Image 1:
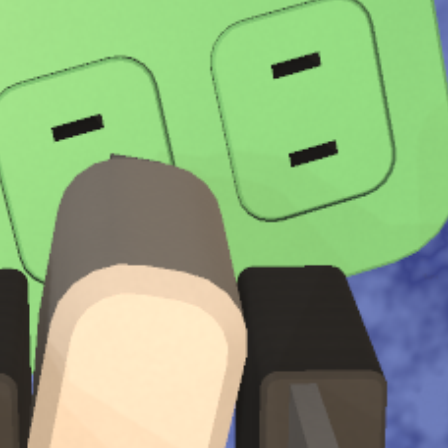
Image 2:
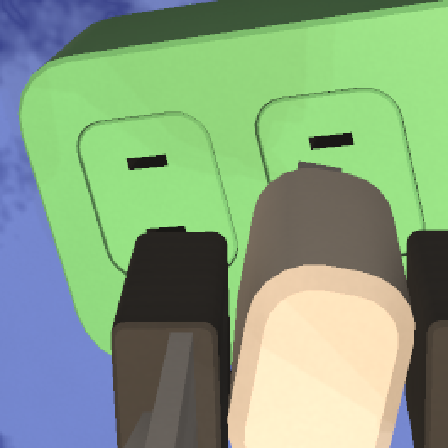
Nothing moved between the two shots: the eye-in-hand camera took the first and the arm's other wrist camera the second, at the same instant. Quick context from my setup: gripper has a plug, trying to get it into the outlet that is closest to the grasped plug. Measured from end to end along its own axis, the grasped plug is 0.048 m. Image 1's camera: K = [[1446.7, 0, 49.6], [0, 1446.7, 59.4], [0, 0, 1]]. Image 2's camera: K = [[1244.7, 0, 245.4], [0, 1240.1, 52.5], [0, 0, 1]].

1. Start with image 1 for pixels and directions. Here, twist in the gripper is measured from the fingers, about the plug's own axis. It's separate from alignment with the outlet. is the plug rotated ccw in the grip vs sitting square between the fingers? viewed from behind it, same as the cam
no

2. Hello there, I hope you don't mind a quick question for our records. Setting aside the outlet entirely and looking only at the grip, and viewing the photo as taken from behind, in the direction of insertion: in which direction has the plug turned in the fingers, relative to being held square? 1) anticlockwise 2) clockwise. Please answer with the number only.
2

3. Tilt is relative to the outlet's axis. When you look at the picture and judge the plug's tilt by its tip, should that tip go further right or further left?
The tip should go further left.

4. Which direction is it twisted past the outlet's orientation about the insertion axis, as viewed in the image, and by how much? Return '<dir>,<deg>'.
clockwise,23

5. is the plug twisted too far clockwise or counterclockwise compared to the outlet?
clockwise

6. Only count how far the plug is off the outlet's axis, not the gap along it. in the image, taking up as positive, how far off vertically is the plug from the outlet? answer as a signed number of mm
-1 mm

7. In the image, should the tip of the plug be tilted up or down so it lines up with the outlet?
down

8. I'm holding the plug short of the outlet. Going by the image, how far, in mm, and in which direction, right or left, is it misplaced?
2 mm, right

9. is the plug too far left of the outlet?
no
